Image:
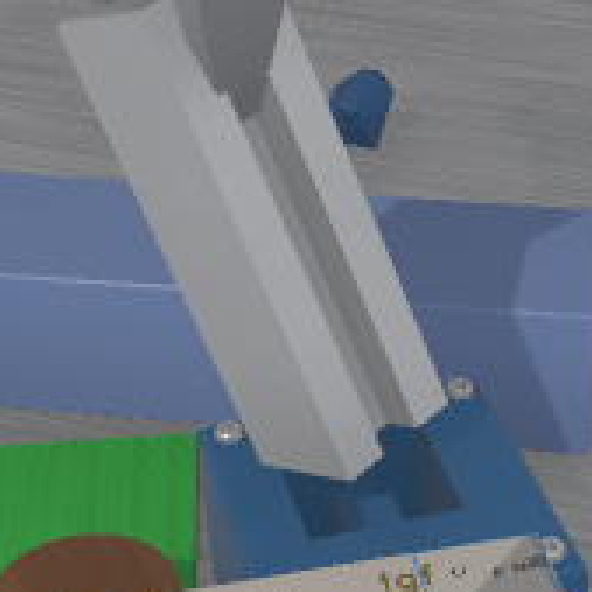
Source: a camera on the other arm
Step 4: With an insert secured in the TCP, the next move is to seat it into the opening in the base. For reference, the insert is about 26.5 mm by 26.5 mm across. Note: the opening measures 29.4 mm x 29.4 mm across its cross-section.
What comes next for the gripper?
Swing the insert's rear end 19 degrees right and 11 degrees towards the camera, pivoting on its lower end. Twist it 30 degrees clockwise, as seen from its rear end. Move the insert 1.6 mm right and 4.7 mm towards the camera. Then guide it straight in.
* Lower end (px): [355, 436]
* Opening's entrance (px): [366, 477]
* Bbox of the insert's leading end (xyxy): [276, 395, 435, 481]
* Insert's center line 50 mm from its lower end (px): [250, 196]
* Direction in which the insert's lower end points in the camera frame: [0.35, 0.82, 0.46]
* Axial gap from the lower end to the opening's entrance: 6.0 mm
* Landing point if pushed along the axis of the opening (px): [356, 462]
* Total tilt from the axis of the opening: 22 degrees
